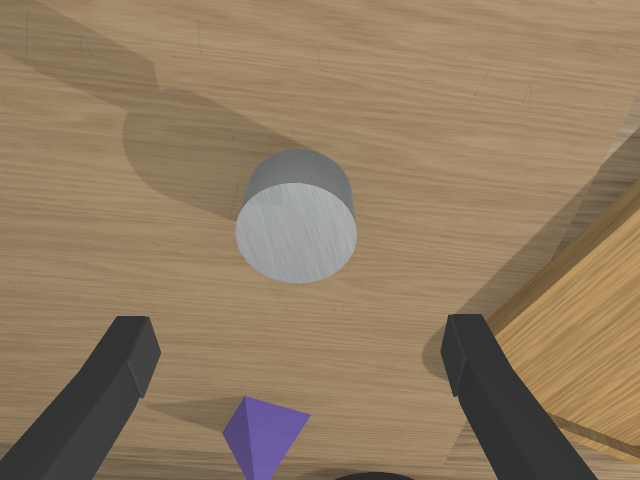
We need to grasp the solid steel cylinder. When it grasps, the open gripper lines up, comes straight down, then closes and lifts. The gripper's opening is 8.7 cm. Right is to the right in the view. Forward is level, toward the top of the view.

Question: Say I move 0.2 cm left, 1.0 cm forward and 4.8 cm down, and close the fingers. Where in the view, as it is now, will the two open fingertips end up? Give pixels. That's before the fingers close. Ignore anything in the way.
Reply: (185, 222) and (413, 220)

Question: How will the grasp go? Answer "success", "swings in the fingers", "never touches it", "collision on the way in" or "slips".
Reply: success
